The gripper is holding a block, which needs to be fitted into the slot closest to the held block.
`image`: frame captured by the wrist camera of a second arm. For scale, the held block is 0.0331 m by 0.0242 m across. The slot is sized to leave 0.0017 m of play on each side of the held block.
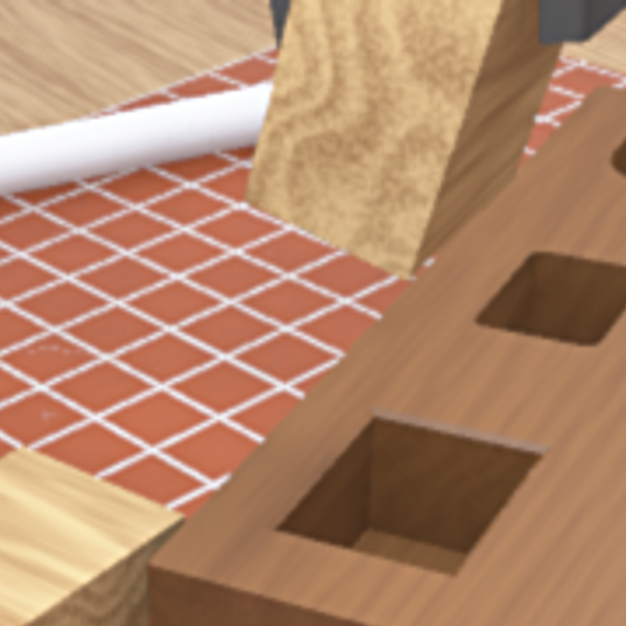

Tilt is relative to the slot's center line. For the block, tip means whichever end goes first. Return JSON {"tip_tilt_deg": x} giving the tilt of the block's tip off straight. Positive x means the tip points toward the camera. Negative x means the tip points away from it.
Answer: {"tip_tilt_deg": -7}

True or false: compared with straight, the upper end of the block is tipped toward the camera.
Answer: True

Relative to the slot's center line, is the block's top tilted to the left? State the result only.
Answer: No

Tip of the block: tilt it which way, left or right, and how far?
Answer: 13° to the right

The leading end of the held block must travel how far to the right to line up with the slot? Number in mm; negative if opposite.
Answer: 7

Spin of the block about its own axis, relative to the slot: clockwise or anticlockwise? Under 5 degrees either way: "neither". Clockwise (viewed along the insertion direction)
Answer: neither

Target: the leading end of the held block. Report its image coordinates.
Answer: (381, 192)

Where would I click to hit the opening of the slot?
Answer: (410, 486)

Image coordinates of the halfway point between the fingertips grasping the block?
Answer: (449, 25)

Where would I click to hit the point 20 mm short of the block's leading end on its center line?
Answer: (426, 47)

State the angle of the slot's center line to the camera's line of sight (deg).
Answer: 58 degrees

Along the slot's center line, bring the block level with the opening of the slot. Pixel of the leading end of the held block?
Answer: (366, 485)

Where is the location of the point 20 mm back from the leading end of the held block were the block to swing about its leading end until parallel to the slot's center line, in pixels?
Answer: (390, 36)
